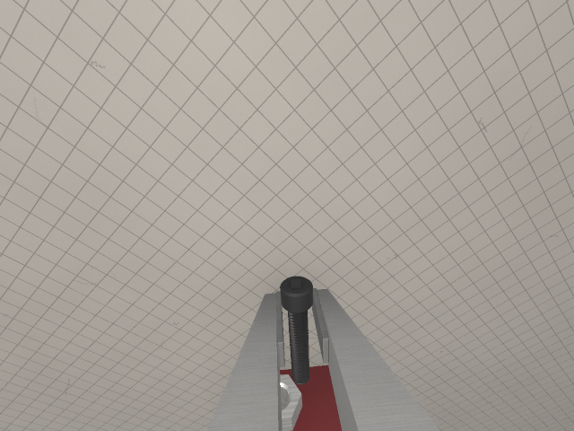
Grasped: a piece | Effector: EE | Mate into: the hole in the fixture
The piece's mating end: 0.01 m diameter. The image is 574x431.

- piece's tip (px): (300, 376)
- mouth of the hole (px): (277, 396)
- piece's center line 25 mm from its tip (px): (299, 343)
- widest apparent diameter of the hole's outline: 23 px
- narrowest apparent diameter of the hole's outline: 21 px
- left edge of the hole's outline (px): (267, 397)
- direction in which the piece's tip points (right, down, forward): [0.05, 0.93, 0.37]
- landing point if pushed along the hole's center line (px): (301, 378)
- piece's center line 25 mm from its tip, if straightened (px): (298, 348)
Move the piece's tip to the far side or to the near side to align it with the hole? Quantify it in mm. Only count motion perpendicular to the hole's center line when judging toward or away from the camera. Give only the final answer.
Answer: 7 mm to the near side
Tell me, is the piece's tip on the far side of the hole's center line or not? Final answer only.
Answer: yes
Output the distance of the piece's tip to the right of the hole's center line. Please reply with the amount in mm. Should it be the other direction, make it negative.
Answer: 14
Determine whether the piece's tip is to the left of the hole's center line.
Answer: no
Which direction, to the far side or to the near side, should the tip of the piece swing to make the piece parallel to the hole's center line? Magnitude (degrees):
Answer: 7.0° to the far side
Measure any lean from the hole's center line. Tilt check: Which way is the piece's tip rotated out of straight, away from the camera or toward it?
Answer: The tip is rotated 7.0° toward the camera.
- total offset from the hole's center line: 15 mm
